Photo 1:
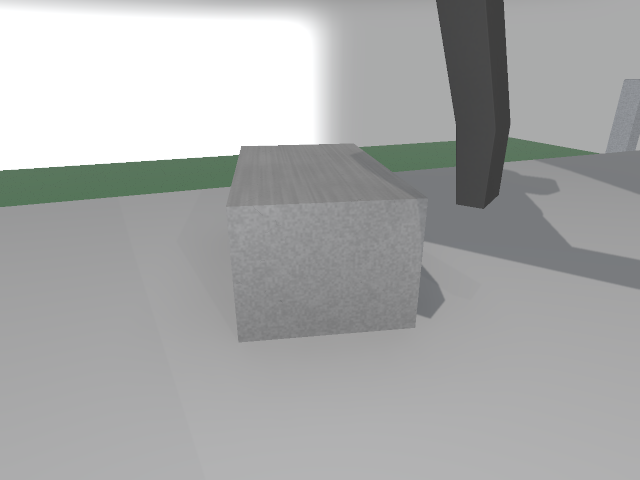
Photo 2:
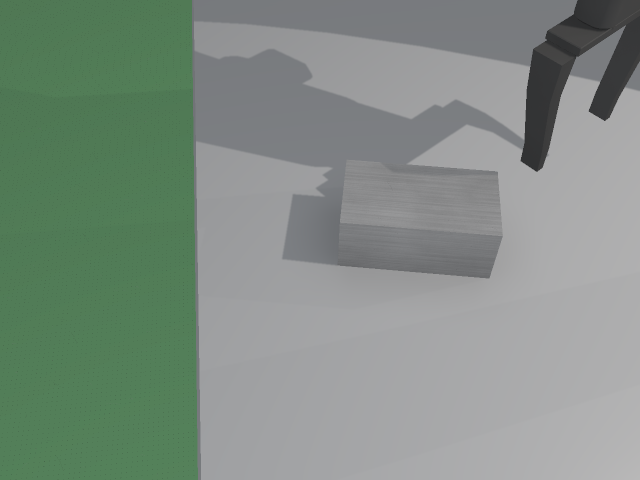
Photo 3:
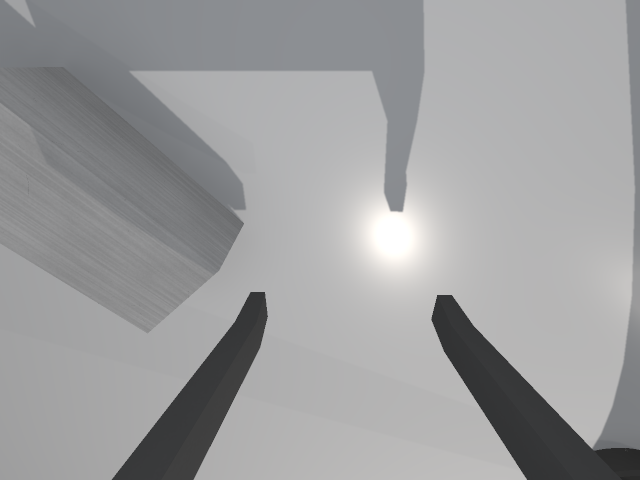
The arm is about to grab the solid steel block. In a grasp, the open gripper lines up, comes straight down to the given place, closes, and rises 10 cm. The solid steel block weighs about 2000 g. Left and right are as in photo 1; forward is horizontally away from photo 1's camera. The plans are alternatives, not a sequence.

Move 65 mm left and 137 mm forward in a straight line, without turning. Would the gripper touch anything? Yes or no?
No

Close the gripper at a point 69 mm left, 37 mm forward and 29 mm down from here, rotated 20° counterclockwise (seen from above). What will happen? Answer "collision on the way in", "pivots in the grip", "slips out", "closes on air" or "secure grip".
slips out

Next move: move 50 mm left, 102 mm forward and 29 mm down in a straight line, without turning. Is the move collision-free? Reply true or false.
false
